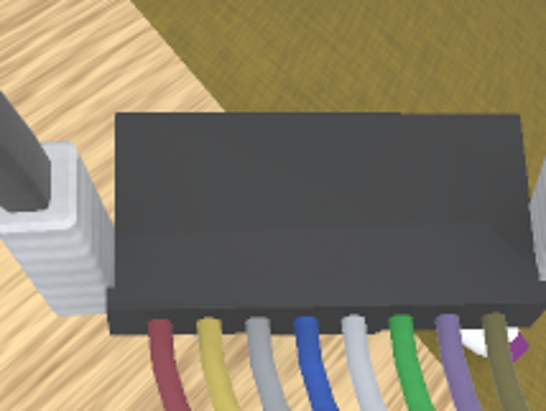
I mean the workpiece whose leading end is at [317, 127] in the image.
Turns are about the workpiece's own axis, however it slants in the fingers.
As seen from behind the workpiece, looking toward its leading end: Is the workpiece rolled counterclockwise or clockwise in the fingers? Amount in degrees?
Clockwise, 8 degrees
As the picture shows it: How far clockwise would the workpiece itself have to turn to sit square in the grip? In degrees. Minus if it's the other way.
-8
